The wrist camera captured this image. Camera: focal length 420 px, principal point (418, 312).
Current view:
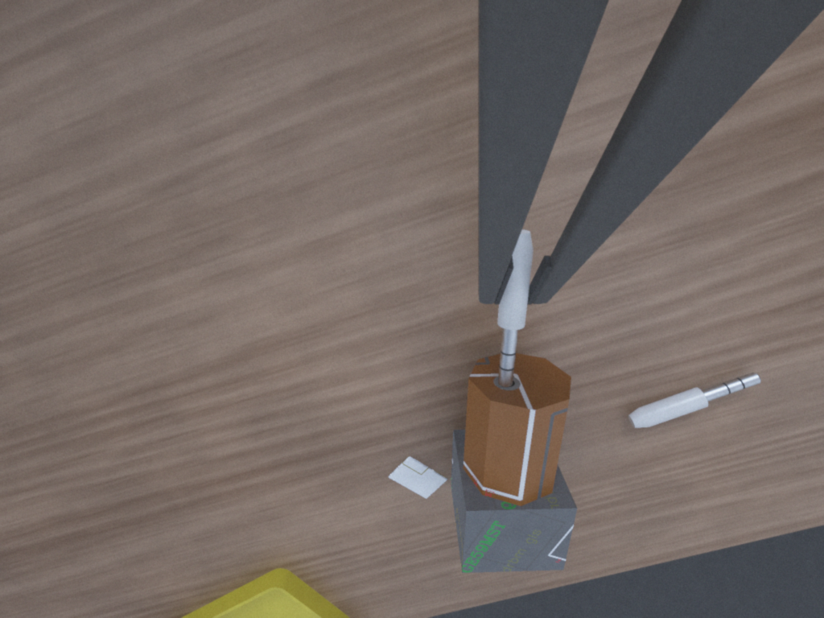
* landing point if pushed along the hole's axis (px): (504, 385)
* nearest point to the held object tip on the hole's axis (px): (507, 382)
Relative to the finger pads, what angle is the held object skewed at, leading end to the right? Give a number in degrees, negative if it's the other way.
0
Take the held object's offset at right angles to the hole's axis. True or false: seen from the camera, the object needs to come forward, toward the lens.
False
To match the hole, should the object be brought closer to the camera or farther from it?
Farther
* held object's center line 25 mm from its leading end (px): (509, 334)
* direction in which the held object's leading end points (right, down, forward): [0.00, 0.91, 0.41]
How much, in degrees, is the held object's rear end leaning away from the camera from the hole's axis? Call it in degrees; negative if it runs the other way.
1
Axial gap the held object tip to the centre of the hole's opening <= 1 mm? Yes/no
yes
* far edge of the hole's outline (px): (507, 378)
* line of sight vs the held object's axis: 57°
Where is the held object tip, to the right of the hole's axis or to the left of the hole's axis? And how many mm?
0.8 mm left
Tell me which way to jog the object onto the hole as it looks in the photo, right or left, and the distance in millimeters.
Right, 0.8 millimeters
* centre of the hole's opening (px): (506, 382)
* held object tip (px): (504, 384)
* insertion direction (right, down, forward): [0.00, 0.91, 0.42]
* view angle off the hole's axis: 57°
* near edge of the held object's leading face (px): (504, 387)
